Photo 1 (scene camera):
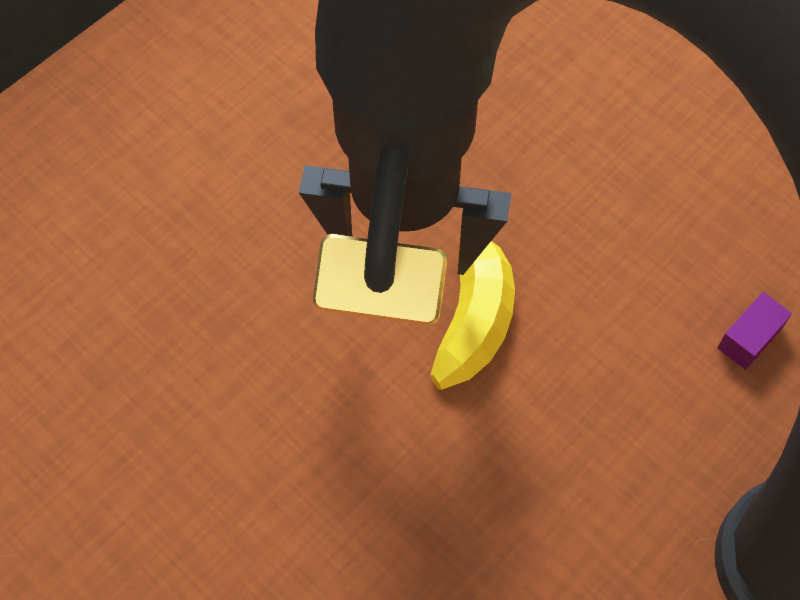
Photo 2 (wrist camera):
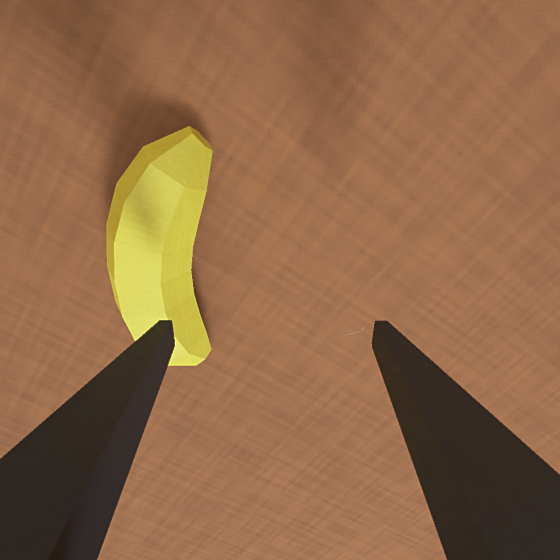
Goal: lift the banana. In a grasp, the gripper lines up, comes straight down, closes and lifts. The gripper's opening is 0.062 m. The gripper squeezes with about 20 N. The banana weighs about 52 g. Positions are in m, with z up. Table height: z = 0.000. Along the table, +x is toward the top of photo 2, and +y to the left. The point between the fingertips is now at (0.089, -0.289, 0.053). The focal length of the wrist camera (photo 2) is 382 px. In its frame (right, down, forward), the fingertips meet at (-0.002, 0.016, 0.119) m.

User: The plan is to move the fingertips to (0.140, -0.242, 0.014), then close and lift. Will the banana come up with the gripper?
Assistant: No.

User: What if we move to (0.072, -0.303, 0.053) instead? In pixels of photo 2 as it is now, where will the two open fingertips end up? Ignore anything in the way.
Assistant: (223, 375) and (410, 375)

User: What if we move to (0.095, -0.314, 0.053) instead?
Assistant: (254, 314) and (457, 315)
